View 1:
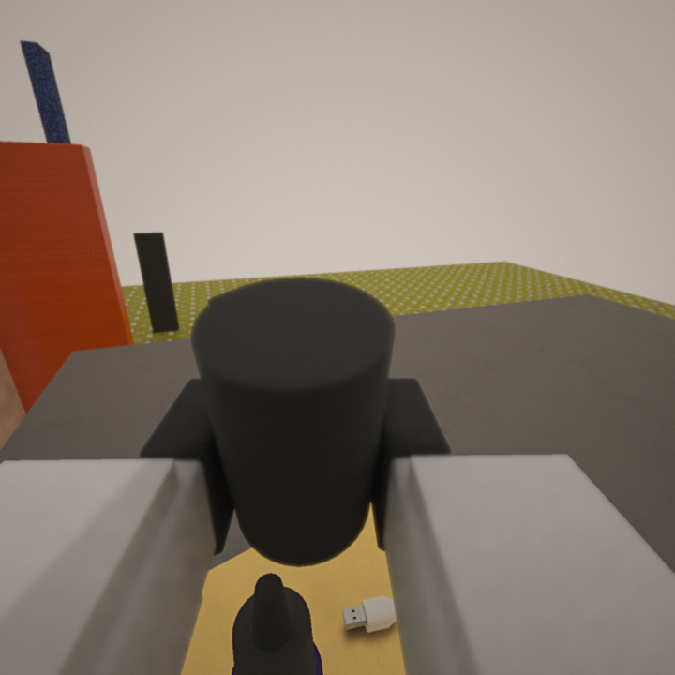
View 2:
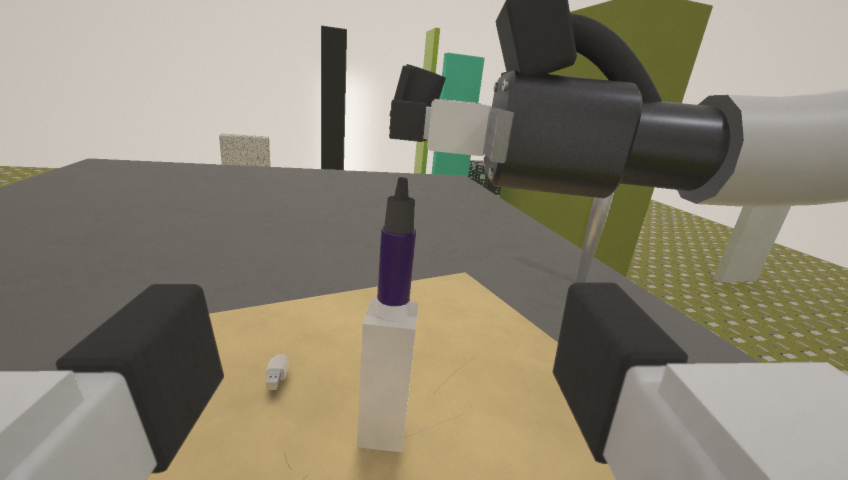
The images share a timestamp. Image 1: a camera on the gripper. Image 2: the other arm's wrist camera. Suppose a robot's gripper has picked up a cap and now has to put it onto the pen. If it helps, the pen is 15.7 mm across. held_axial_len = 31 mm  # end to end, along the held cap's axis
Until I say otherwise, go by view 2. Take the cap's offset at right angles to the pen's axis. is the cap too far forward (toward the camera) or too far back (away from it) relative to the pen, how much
too far back, 6.4 mm

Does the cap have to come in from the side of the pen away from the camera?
Yes

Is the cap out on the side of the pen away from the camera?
Yes

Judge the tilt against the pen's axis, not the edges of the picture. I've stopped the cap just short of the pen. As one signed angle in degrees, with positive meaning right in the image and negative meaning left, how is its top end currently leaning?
12°
